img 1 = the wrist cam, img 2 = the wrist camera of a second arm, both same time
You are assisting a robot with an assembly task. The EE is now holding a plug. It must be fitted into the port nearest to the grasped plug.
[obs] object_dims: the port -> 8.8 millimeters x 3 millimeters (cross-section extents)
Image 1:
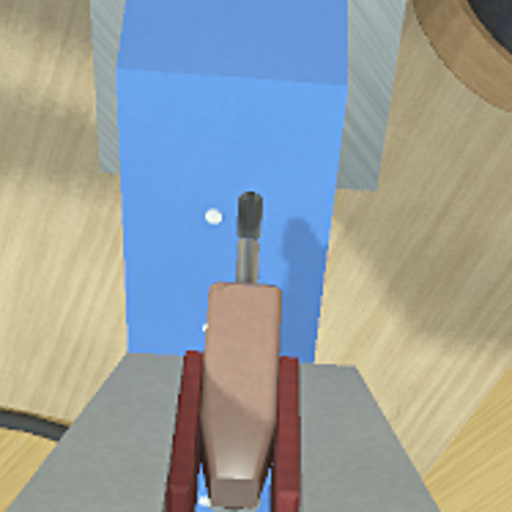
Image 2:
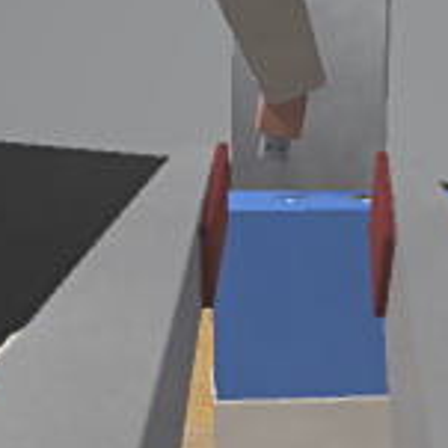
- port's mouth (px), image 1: [249, 217]
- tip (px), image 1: [247, 256]
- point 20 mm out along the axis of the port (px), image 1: [242, 347]
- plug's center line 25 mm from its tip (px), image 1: [236, 458]
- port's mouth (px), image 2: [289, 198]
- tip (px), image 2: [272, 159]
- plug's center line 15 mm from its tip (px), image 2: [282, 106]
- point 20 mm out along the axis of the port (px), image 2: [290, 126]
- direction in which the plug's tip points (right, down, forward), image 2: [-0.20, 0.97, 0.14]
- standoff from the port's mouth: 11 mm
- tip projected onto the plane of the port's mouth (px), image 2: [271, 198]
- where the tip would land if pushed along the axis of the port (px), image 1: [251, 188]
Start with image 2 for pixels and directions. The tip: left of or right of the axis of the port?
left
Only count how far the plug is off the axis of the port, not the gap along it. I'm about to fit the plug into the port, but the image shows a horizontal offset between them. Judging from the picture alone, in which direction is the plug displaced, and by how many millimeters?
Left, 5 mm.
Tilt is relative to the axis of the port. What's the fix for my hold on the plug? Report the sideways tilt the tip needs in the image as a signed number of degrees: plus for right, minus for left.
10°
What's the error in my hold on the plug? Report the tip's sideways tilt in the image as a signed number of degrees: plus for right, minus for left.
-10°
